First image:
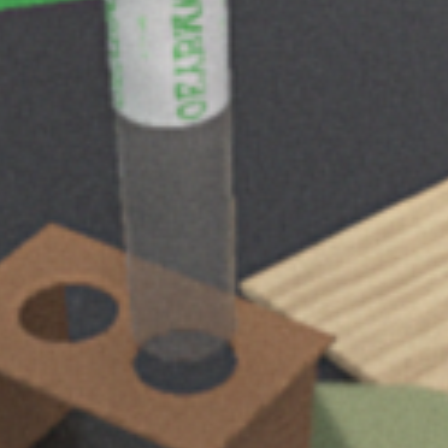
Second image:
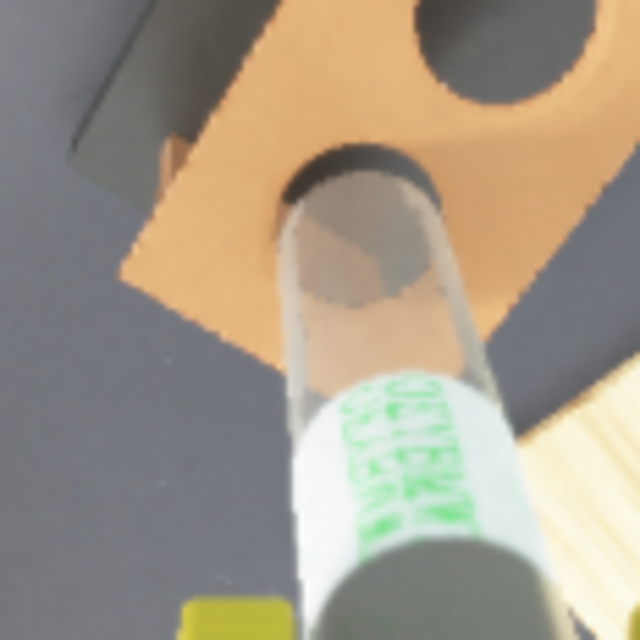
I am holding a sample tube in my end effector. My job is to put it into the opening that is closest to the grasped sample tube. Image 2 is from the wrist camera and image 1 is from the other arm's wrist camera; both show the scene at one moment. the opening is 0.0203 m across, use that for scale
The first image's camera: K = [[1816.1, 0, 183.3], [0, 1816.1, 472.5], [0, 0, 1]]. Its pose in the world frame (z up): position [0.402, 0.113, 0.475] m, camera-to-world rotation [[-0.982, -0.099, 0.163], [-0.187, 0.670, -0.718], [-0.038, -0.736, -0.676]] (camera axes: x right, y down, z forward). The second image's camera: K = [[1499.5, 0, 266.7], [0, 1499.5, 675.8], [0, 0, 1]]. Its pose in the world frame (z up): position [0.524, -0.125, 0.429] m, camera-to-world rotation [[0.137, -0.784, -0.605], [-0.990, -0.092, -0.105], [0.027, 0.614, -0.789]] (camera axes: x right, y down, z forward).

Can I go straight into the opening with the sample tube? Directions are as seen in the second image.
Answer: Yes. It's lined up and straight, so slide it straight in.
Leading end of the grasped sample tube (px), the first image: (184, 331)
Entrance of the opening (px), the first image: (185, 357)
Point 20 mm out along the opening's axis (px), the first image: (180, 272)
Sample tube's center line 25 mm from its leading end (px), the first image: (178, 221)
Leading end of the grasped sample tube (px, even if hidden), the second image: (361, 253)
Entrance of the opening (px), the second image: (359, 230)
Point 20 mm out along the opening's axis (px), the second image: (373, 300)
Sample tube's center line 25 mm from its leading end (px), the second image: (380, 347)
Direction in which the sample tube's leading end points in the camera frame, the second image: [-0.03, -0.61, 0.79]
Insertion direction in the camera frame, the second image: [-0.03, -0.61, 0.79]
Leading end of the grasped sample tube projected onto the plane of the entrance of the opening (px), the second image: (357, 231)
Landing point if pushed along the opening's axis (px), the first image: (185, 358)

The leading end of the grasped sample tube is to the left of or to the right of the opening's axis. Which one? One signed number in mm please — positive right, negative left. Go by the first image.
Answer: 0.1
